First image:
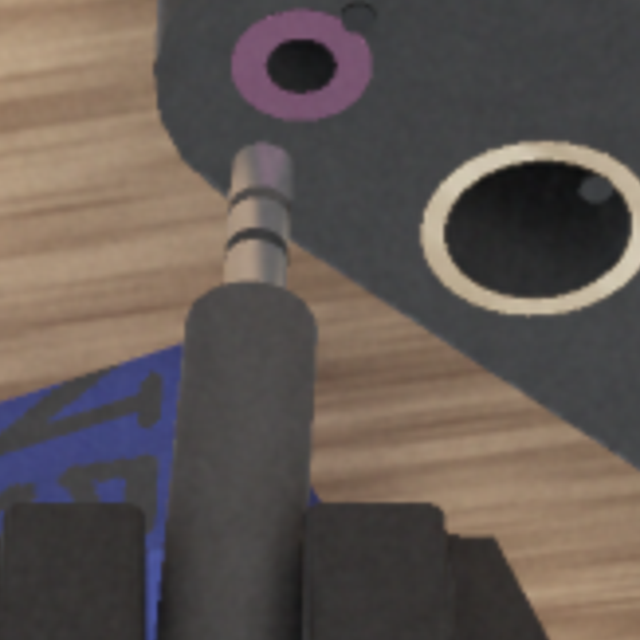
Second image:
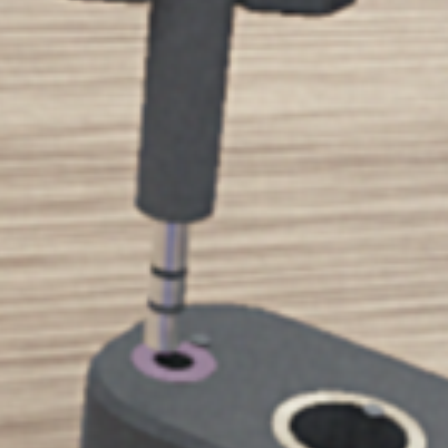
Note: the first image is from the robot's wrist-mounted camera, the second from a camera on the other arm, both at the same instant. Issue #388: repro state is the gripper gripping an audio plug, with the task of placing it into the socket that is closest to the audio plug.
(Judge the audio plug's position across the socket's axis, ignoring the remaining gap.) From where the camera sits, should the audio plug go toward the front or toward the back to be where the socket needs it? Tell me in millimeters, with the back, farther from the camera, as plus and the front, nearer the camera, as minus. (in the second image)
+4.4 mm

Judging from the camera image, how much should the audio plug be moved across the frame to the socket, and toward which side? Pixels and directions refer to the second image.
1.2 mm toward the right

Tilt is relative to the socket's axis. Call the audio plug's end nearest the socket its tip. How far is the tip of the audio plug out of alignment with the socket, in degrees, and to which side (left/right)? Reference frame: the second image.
2 degrees, right

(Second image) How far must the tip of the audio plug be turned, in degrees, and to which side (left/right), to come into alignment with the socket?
2 degrees, left
